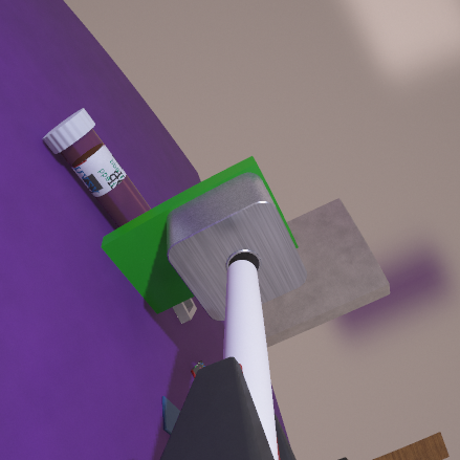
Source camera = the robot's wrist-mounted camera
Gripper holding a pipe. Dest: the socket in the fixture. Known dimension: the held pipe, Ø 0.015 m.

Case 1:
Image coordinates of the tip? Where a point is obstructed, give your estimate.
(242, 274)
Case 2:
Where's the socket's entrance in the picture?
(243, 265)
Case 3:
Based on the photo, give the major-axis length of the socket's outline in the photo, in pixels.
31 px
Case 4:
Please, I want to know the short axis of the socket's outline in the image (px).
25 px
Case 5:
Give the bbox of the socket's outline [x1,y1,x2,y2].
[228, 252, 259, 278]
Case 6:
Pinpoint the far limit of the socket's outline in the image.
(247, 277)
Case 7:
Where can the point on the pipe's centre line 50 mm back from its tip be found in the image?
(244, 319)
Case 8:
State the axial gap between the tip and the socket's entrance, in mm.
24.6 mm
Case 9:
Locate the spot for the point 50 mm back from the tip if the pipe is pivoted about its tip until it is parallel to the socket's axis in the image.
(259, 345)
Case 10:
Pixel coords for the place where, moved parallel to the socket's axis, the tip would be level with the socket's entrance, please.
(235, 248)
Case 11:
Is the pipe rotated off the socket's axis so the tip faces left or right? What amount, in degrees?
Right, 4.0°
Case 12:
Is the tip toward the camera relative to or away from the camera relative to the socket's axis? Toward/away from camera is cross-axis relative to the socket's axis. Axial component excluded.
Toward
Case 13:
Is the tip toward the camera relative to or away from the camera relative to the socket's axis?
Toward
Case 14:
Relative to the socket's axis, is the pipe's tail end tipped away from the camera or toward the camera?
Toward
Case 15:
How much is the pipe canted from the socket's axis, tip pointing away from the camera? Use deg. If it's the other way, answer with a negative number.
16.2
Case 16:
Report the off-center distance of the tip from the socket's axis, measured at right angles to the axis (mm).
12.9 mm
